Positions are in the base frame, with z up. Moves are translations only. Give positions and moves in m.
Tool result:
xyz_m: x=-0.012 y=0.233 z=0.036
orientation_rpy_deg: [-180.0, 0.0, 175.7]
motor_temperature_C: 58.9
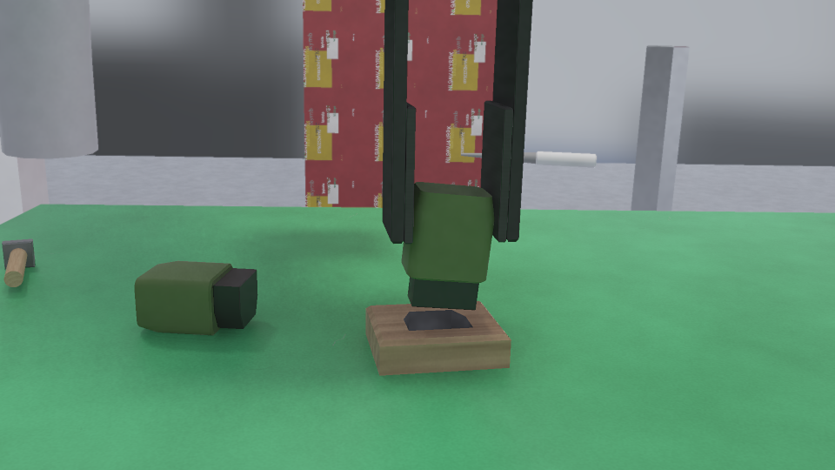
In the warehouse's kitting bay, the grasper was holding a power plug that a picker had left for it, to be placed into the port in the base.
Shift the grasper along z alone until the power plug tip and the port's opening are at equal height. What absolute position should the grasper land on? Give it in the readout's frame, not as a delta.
x=-0.012 y=0.233 z=0.029
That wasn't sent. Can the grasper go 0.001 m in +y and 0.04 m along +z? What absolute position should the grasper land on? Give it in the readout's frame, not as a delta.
x=-0.012 y=0.234 z=0.076
